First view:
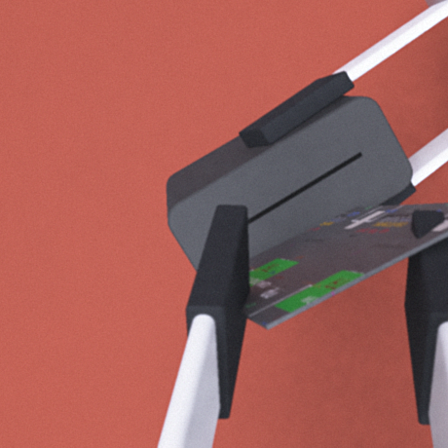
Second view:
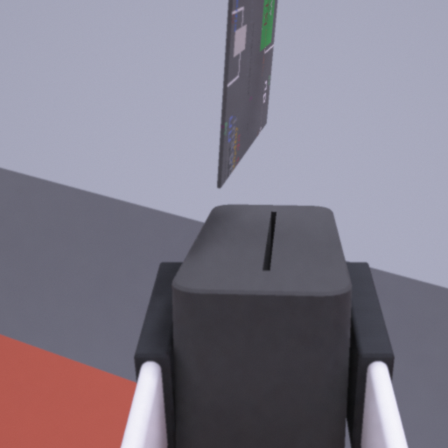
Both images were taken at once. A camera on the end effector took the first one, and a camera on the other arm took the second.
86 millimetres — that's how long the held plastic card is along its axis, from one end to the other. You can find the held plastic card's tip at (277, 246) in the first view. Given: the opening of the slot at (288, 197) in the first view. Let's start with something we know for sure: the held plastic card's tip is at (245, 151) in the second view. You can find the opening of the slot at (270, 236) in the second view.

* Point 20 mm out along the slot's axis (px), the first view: (300, 207)
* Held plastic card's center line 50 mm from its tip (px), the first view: (333, 253)
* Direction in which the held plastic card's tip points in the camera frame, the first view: [-0.32, 0.05, 0.95]
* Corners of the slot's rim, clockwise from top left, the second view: (271, 212), (276, 212), (270, 269), (262, 269)
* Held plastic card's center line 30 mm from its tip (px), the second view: (255, 26)
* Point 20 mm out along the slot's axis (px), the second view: (271, 152)
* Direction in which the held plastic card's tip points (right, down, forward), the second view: [-0.09, 0.90, 0.42]
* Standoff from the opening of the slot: 18.6 mm
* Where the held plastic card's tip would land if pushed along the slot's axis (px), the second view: (245, 224)
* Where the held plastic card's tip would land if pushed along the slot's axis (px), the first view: (268, 234)
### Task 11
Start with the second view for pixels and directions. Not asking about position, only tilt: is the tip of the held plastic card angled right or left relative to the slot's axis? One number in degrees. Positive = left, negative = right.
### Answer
4
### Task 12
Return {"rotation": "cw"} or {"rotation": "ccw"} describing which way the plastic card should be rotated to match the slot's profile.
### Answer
{"rotation": "ccw"}
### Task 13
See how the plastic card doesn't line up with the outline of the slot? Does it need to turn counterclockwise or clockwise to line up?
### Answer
counterclockwise
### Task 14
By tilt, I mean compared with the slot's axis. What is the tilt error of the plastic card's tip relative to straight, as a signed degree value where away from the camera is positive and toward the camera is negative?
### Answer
+11°
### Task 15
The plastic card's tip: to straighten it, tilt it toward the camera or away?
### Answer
Toward, by 11°.
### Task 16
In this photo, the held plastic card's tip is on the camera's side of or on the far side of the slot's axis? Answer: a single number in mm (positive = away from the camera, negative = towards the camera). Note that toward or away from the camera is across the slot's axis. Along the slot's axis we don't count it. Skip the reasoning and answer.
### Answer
11.7
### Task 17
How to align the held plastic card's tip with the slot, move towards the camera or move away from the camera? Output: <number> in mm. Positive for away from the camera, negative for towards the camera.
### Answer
-11.7
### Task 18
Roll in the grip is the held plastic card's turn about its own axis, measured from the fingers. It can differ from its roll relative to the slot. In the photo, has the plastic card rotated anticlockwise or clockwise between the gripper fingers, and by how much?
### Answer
It has rotated 26° anticlockwise between the fingers.
